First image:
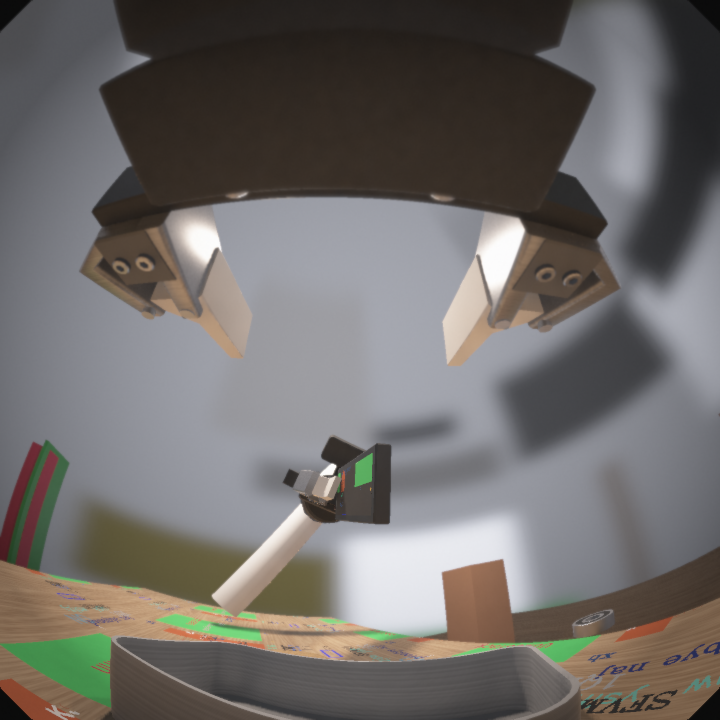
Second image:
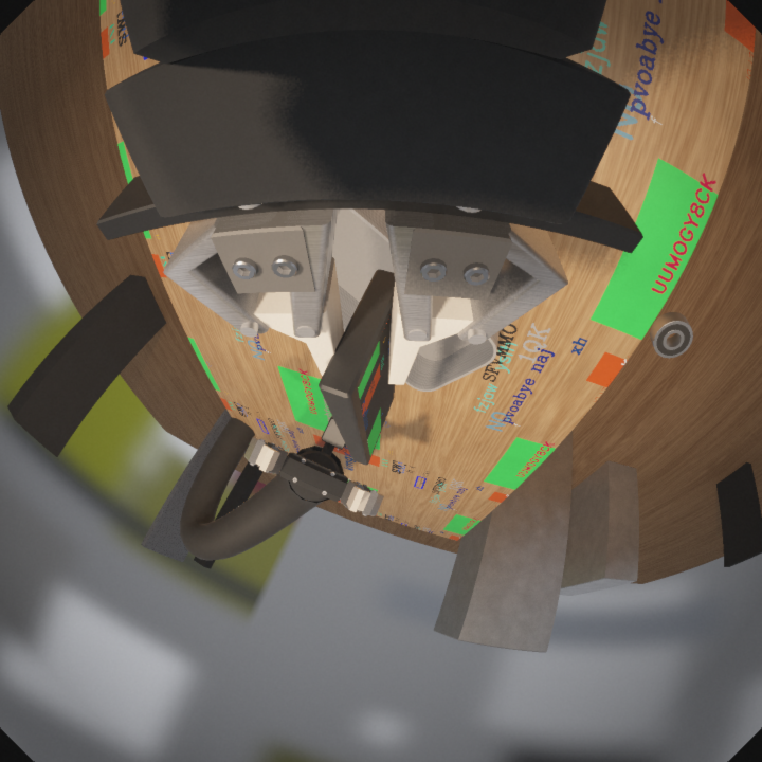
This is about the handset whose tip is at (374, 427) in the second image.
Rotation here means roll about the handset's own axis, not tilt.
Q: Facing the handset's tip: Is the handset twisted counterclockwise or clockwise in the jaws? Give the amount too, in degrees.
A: Counterclockwise, 19°
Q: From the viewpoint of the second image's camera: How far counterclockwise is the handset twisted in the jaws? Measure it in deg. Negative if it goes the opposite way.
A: -19
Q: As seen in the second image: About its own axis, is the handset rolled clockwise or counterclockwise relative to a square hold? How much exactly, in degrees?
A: Clockwise, 19°
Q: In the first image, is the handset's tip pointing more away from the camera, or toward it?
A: Toward
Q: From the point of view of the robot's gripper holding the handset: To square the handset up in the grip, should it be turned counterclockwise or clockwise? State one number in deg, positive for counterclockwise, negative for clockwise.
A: 19
